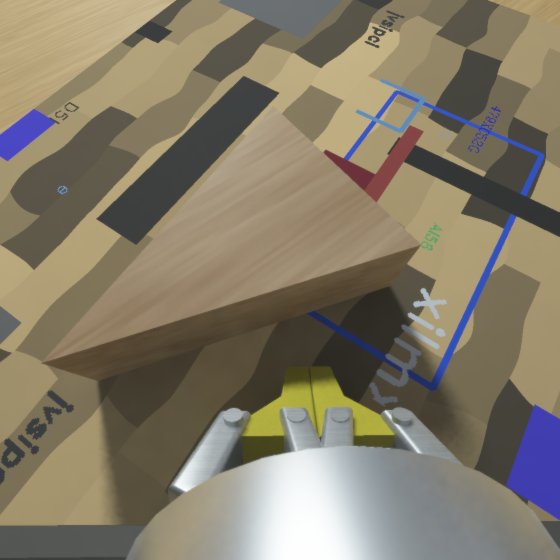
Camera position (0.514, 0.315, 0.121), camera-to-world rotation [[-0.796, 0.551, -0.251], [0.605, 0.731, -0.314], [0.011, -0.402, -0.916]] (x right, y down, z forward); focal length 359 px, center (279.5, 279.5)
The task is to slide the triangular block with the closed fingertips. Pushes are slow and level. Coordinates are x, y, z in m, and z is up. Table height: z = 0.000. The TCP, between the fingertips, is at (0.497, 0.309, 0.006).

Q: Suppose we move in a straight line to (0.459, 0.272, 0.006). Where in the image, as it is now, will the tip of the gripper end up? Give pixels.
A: (325, 238)

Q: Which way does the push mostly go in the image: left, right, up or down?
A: up

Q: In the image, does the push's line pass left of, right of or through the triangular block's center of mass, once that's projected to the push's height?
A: Right of it

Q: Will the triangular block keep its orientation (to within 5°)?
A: No
